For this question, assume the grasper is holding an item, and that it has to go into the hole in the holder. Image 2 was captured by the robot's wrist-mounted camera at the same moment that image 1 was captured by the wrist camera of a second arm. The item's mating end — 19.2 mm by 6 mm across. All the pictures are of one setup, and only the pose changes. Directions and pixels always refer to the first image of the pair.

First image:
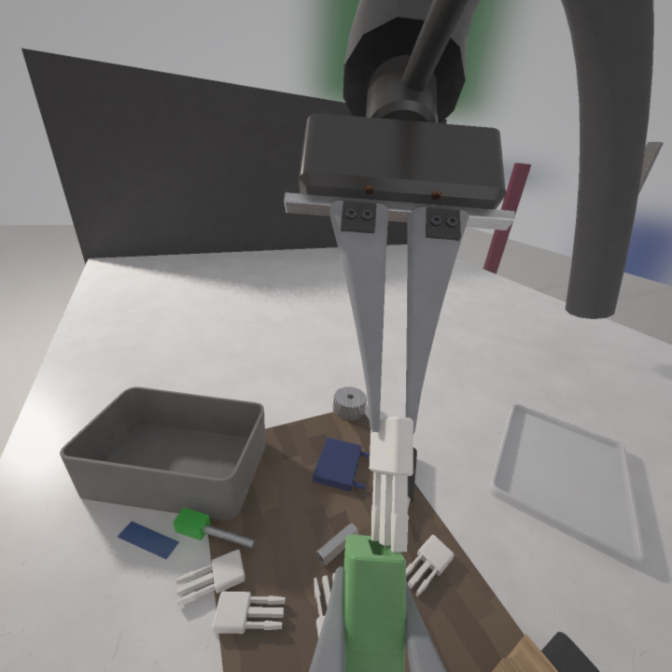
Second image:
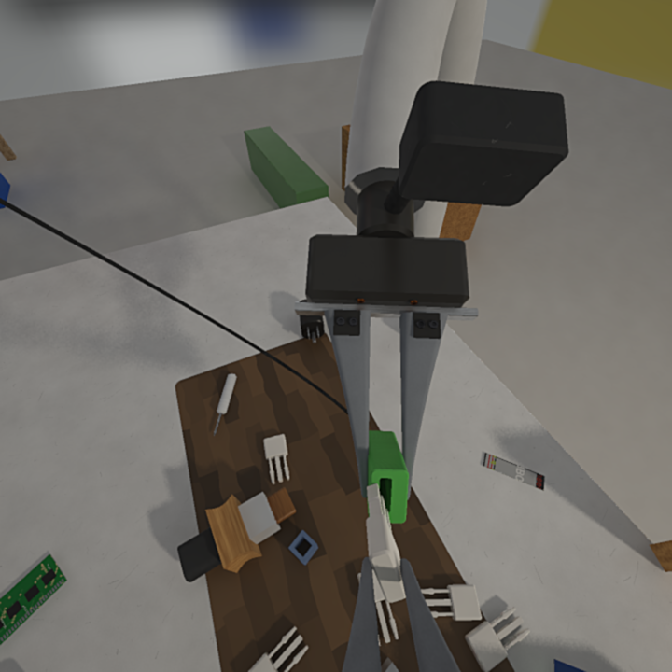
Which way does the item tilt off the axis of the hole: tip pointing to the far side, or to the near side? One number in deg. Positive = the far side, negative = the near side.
-1

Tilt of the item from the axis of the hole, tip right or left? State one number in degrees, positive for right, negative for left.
0

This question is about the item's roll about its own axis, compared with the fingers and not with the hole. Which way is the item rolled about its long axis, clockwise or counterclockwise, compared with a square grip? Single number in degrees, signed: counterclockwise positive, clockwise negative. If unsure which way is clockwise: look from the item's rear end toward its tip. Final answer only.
22

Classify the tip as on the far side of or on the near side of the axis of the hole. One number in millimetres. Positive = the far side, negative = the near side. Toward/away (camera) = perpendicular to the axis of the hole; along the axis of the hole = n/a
2.7

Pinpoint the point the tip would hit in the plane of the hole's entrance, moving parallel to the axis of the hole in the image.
(388, 546)

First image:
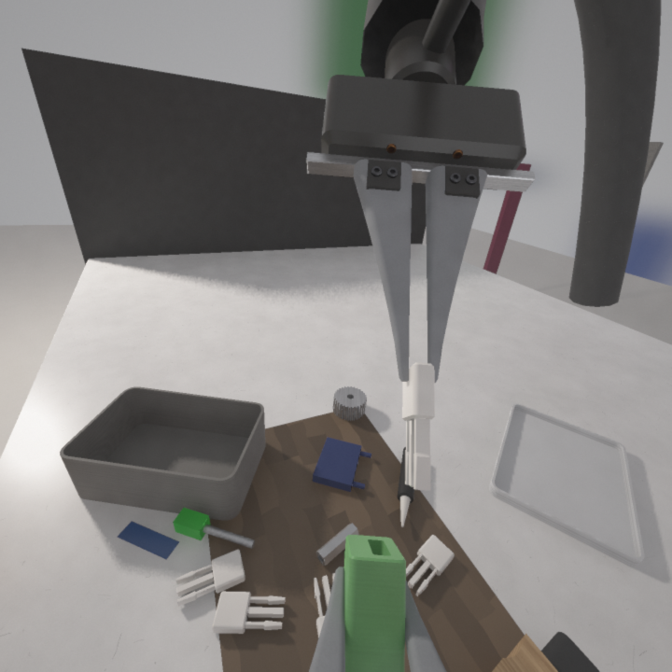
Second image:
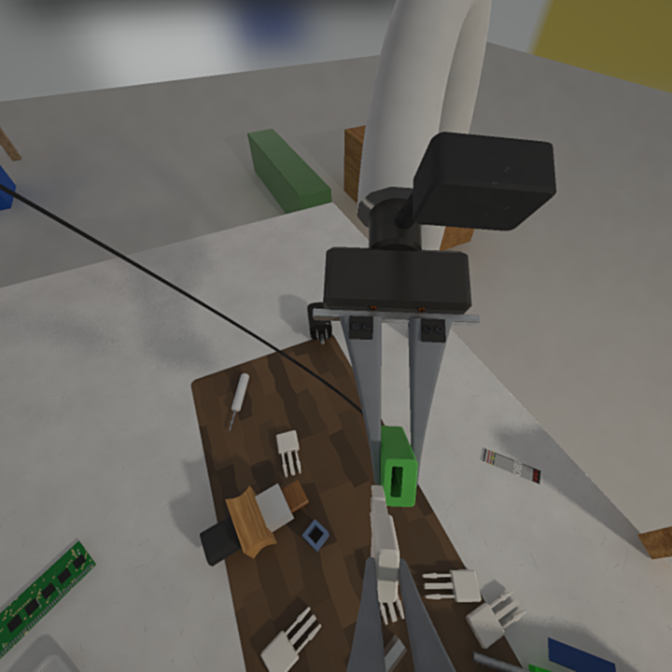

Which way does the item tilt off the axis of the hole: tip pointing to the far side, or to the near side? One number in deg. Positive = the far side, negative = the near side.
0

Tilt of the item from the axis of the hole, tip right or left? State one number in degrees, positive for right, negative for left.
0

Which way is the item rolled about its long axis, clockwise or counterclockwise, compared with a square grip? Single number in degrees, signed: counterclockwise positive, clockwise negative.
0

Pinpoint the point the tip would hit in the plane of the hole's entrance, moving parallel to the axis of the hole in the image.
(416, 551)
